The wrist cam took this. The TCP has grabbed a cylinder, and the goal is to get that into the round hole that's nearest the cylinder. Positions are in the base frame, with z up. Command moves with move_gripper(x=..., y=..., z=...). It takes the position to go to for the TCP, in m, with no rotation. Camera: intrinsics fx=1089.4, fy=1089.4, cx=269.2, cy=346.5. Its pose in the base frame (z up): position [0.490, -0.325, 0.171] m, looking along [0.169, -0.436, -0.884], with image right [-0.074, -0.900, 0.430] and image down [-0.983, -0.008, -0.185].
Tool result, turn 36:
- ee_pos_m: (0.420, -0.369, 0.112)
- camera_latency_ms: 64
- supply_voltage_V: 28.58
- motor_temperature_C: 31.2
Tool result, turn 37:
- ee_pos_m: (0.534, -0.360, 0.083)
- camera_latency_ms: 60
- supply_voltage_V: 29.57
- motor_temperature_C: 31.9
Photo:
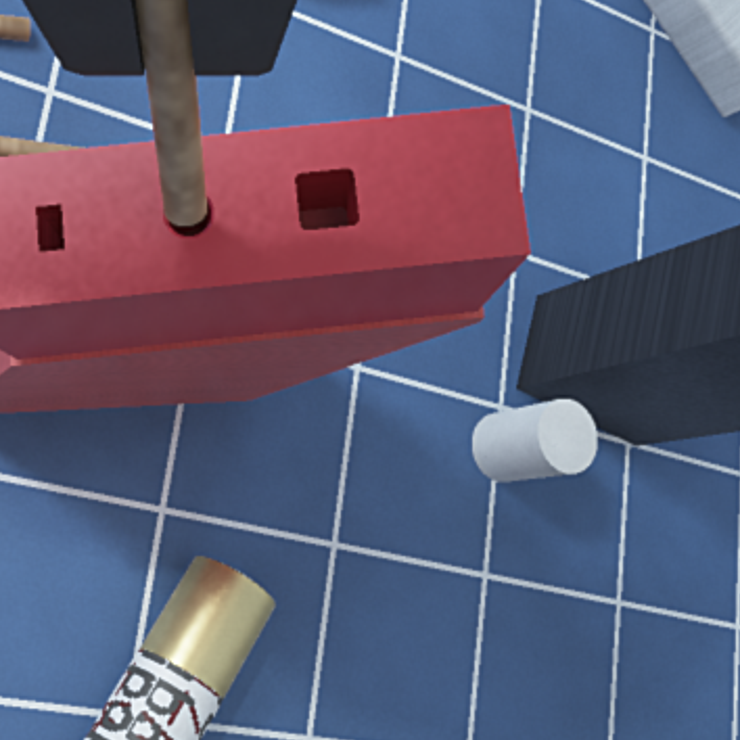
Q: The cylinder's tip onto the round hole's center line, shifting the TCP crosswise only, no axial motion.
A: move_gripper(x=0.535, y=-0.360, z=0.083)
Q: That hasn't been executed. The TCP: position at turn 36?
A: (0.420, -0.369, 0.112)
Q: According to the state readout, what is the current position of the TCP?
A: (0.534, -0.360, 0.083)
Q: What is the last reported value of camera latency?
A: 60 ms
